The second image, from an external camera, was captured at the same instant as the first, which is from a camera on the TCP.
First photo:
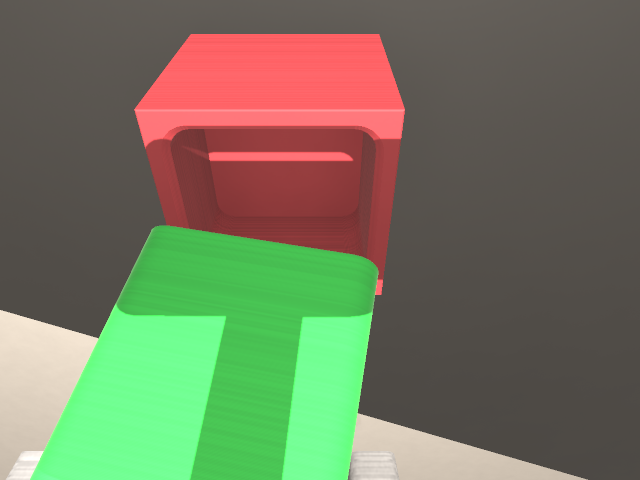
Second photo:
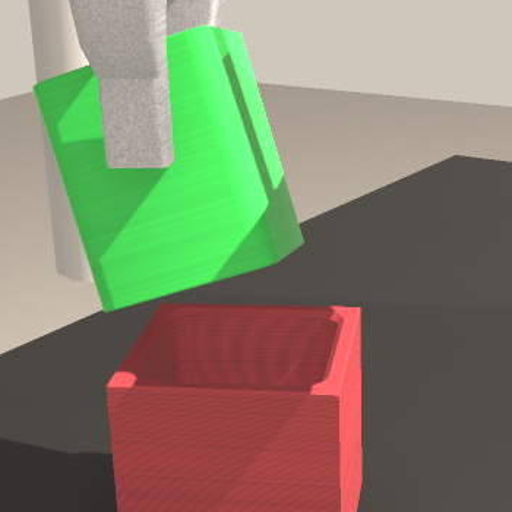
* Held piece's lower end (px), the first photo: (272, 293)
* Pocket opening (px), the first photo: (277, 218)
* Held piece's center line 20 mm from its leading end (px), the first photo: (252, 364)
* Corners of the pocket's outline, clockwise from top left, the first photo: (163, 132), (378, 132), (364, 283), (200, 283)
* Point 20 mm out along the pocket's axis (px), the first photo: (272, 264)
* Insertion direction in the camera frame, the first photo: [0.00, -0.64, 0.77]
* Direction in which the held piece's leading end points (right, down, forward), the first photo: [0.20, -0.82, 0.53]
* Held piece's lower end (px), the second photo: (207, 276)
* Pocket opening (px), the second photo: (240, 343)
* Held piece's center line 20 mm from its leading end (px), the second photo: (188, 213)
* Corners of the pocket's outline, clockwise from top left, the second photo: (173, 309), (339, 313), (319, 384), (131, 377)
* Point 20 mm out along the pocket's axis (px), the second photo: (237, 282)
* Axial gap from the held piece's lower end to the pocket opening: 21.7 mm
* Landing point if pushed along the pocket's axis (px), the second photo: (211, 342)
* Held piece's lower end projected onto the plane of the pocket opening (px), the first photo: (278, 241)
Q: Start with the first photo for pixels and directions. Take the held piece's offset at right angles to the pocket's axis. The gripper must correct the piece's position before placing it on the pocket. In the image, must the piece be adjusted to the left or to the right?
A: To the left
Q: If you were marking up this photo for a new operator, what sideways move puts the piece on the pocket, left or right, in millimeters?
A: Left, 1.1 mm
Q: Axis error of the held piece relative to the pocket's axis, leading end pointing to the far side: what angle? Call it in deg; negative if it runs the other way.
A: -18.7
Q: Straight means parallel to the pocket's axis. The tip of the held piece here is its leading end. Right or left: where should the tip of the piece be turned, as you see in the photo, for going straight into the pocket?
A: left
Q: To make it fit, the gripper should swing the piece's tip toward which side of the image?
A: Left
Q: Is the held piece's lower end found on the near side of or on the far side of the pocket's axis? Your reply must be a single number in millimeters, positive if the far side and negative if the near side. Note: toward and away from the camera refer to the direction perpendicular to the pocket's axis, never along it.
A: 9.1
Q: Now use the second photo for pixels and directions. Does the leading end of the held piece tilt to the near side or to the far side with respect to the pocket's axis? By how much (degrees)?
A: 15.2 deg to the near side
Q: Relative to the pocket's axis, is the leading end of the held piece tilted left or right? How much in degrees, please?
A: 14.1 deg right
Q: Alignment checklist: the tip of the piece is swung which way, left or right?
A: right
